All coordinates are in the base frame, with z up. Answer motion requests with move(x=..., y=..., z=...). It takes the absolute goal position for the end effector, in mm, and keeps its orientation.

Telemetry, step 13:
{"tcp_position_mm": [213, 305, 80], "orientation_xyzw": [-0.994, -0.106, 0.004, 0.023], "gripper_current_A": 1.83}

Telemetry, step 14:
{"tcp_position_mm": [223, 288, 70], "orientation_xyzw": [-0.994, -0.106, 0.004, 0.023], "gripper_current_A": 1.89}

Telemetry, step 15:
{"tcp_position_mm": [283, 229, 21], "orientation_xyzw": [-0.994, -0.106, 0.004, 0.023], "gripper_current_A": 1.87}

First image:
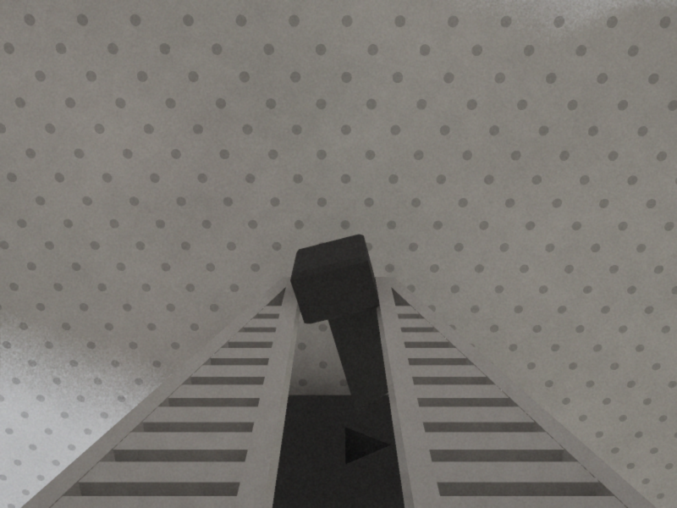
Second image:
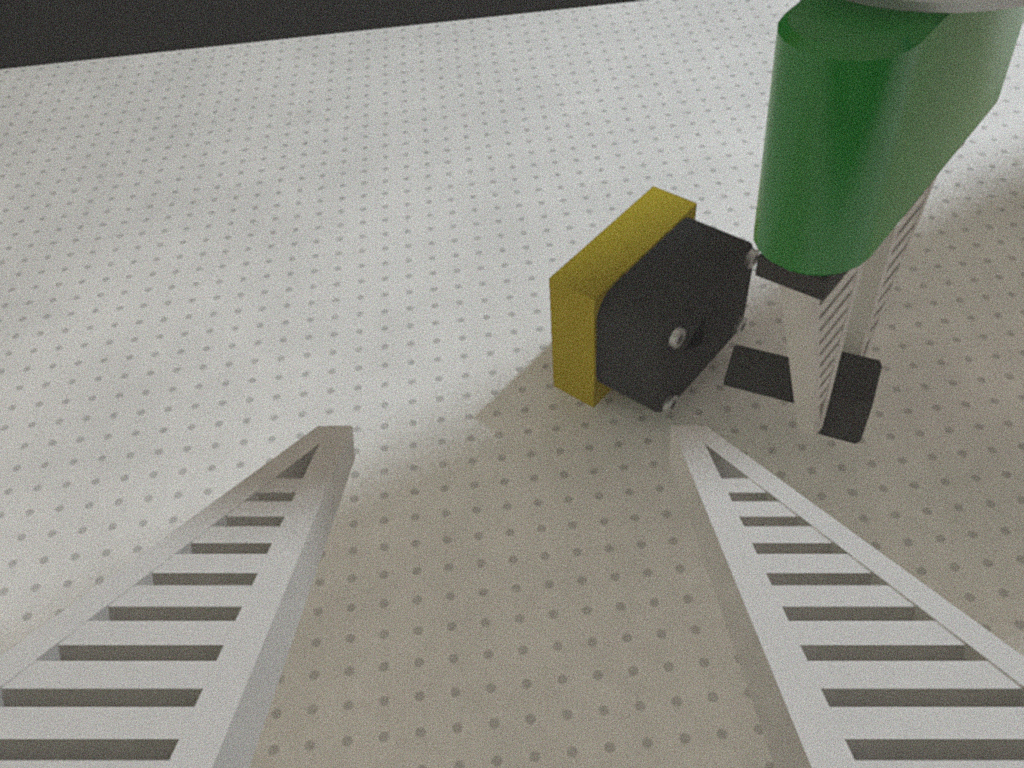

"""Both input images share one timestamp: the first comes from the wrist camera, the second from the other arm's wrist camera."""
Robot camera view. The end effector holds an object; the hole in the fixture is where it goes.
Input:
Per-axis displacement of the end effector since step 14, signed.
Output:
[60, -59, -49]
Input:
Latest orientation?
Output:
[-0.994, -0.106, 0.004, 0.023]
